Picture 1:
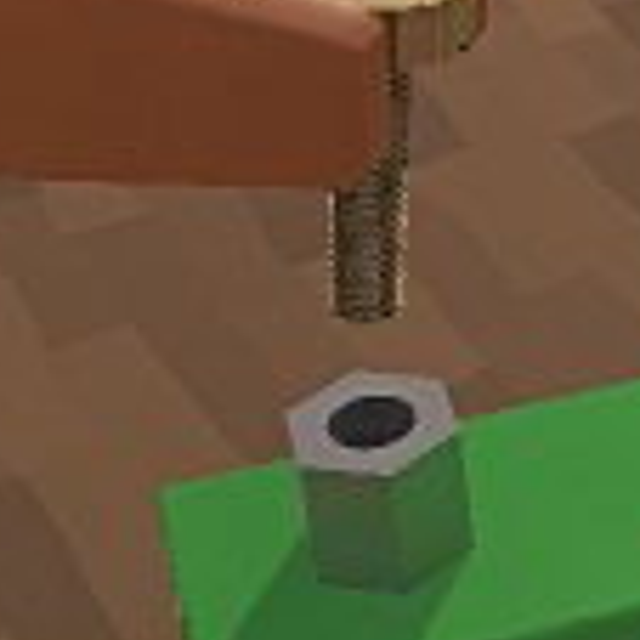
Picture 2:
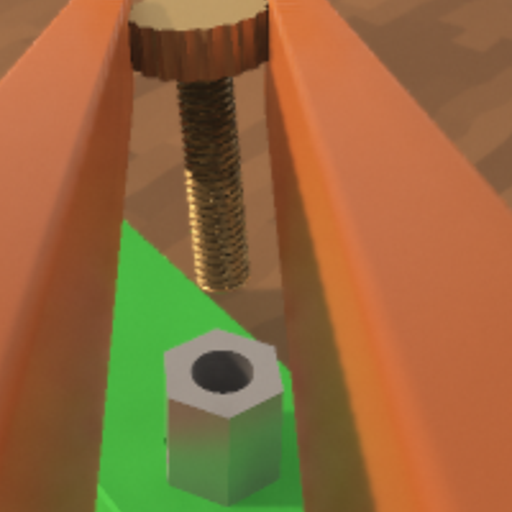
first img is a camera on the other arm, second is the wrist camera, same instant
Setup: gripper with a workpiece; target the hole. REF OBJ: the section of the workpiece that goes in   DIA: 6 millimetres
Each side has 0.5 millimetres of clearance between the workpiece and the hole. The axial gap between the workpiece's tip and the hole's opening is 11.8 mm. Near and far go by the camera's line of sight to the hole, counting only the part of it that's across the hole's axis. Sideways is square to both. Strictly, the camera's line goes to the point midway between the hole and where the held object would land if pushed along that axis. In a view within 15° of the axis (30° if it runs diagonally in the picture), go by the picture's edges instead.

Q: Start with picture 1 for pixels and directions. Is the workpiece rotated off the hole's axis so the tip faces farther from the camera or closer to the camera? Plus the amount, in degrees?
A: 1.5 degrees closer
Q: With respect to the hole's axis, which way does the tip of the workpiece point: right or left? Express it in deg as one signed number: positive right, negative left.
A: -7.9
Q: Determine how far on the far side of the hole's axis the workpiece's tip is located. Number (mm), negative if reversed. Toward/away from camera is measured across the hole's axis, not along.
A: 0
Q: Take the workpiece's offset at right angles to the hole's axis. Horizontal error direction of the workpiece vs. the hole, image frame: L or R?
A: R
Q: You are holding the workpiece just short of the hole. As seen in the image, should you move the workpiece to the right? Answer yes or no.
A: No
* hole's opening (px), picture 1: (372, 421)
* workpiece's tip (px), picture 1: (364, 307)
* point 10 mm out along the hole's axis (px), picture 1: (357, 324)
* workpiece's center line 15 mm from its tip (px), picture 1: (369, 145)
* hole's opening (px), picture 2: (222, 371)
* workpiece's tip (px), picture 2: (223, 279)
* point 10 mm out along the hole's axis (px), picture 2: (223, 298)
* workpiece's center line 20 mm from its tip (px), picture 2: (207, 107)
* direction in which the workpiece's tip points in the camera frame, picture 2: [0.09, 0.94, 0.32]
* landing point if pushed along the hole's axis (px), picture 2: (222, 365)
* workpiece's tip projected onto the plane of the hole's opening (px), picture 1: (381, 423)
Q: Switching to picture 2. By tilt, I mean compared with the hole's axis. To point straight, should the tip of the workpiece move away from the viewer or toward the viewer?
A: away
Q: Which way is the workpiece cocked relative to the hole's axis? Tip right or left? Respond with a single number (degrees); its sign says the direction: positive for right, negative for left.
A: 5.3
